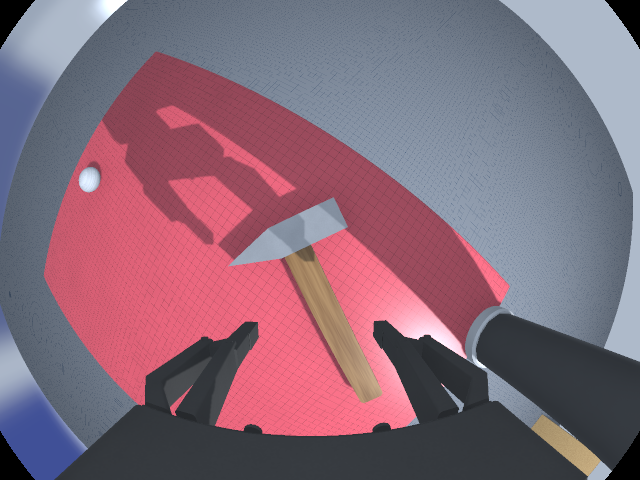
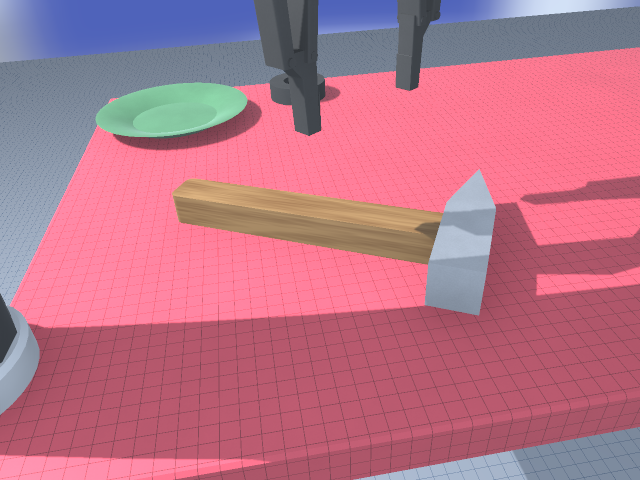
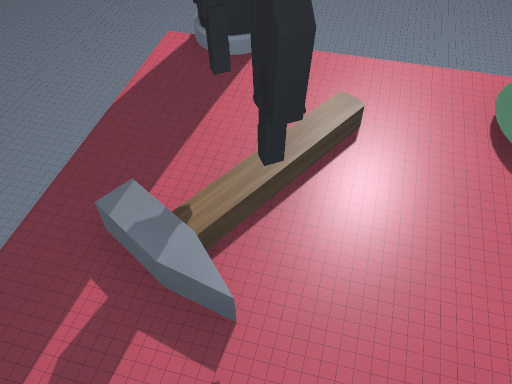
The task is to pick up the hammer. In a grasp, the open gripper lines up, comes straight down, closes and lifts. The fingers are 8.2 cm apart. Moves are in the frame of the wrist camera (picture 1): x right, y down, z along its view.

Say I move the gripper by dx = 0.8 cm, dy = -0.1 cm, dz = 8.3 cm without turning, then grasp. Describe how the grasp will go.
It swings in the fingers, since they grip too far from its center of mass.

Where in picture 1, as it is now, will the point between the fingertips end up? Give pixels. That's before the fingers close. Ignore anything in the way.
[324, 299]
